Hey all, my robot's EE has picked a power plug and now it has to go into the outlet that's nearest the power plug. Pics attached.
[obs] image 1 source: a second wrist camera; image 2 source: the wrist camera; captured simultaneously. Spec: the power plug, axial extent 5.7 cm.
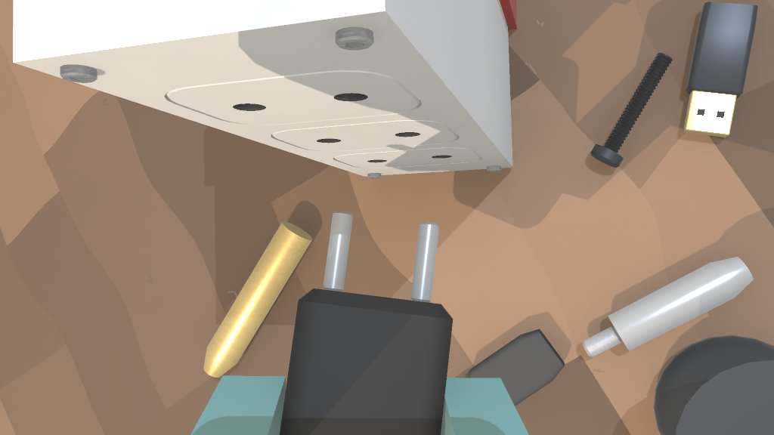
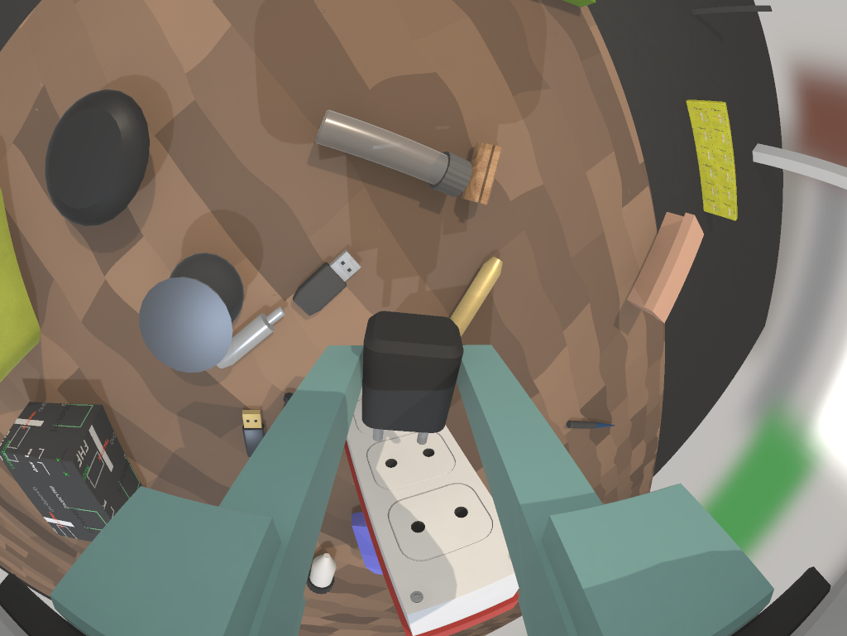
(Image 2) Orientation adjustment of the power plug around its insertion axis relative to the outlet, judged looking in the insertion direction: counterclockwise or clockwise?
counterclockwise
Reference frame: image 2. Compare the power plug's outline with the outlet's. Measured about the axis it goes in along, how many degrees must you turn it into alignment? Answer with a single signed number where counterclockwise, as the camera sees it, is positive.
+19 degrees
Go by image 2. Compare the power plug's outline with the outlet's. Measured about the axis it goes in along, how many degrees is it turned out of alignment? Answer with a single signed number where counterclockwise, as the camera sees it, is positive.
-19 degrees
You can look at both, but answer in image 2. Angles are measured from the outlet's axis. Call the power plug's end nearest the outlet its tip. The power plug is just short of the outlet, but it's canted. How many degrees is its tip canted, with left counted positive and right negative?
+8°
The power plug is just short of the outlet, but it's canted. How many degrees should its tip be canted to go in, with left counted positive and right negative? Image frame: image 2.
-8°
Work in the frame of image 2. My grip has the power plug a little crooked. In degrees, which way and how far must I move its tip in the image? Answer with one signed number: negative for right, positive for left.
-8°
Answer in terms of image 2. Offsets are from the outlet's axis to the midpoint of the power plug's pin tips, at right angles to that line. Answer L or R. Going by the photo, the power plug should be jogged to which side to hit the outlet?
R
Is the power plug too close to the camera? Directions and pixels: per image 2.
Yes.
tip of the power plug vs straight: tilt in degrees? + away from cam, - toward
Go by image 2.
+5°
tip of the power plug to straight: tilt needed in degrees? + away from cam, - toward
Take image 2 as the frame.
-5°
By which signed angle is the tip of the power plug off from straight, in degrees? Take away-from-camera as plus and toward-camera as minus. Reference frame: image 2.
+5°
